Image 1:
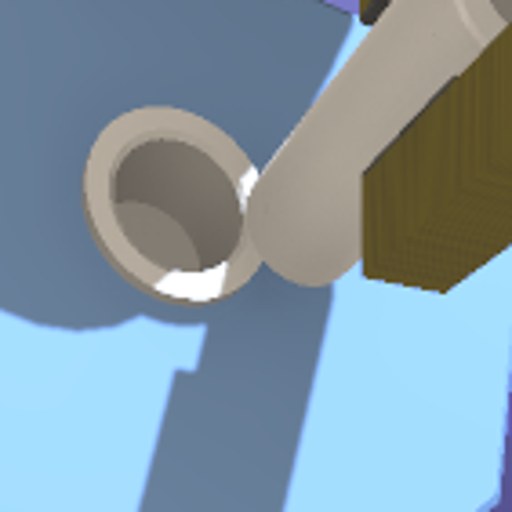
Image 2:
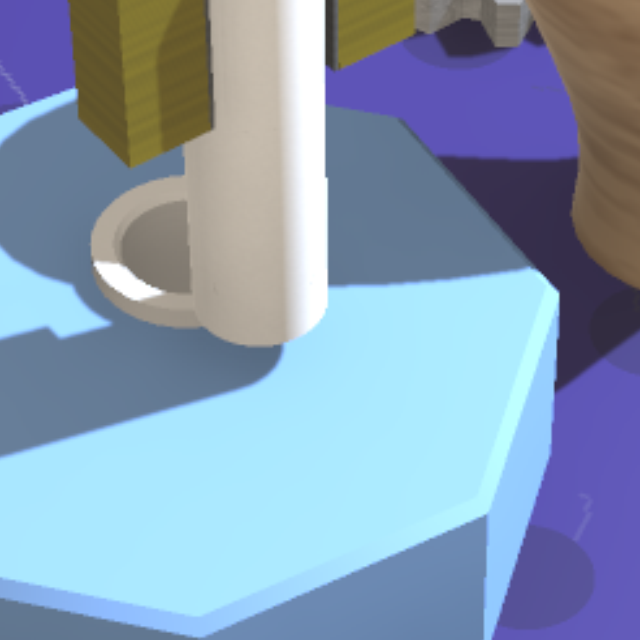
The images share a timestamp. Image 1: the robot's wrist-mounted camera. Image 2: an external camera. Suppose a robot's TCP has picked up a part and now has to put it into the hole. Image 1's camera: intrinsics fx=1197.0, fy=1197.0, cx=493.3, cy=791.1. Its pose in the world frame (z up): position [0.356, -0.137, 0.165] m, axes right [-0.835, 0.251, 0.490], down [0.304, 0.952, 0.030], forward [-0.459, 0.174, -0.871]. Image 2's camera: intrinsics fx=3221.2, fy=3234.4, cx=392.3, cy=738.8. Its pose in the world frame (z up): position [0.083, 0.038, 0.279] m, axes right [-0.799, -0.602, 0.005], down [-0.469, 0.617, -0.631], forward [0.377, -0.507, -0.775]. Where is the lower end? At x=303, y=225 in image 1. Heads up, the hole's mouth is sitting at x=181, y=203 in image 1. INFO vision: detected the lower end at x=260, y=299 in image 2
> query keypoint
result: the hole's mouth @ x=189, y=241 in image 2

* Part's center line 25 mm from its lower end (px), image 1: x=373, y=148
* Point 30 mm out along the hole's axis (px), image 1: x=249, y=101
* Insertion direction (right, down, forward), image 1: [-0.49, -0.03, 0.87]
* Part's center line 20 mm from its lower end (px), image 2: x=255, y=176
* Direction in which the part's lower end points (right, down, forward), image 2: [-0.01, 0.63, 0.78]
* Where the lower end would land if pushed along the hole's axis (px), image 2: x=260, y=315
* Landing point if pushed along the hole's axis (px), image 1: x=296, y=232
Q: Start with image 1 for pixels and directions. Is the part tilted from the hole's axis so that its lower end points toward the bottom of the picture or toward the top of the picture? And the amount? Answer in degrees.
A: 0°
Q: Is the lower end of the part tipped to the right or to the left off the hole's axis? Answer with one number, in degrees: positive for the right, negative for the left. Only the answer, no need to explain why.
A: 0
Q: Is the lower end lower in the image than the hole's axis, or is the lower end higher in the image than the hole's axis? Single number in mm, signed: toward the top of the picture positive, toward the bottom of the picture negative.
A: -0.4
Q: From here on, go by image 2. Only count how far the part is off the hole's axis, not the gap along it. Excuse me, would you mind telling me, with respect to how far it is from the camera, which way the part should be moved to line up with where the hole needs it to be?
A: Farther from the camera
